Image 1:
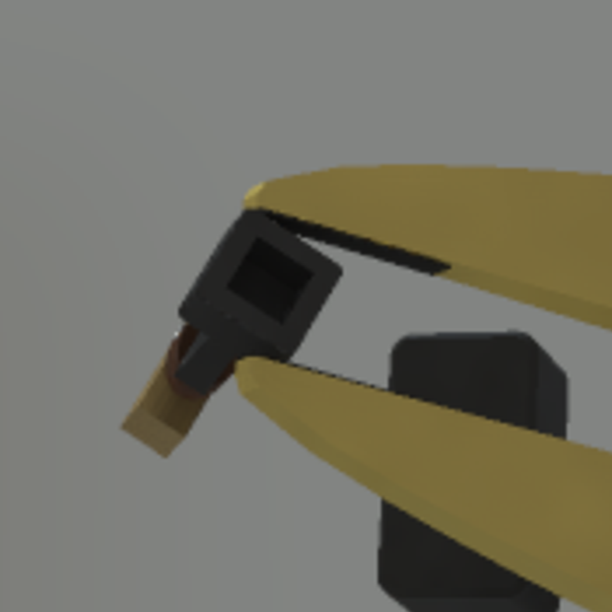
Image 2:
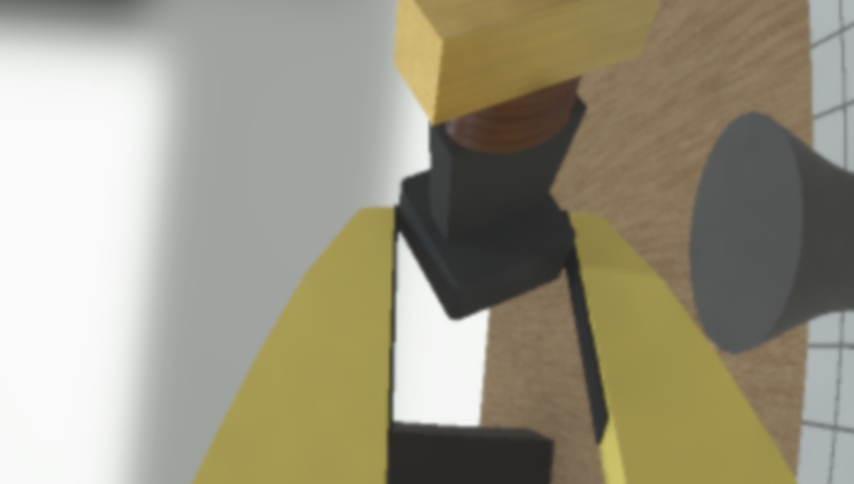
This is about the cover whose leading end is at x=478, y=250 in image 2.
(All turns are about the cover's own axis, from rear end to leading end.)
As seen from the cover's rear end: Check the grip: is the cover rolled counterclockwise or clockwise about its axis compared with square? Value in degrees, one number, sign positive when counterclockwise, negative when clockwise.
27
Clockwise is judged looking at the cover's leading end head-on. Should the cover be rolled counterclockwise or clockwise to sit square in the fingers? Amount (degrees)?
counterclockwise, 27 degrees
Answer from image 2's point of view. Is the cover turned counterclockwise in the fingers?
yes
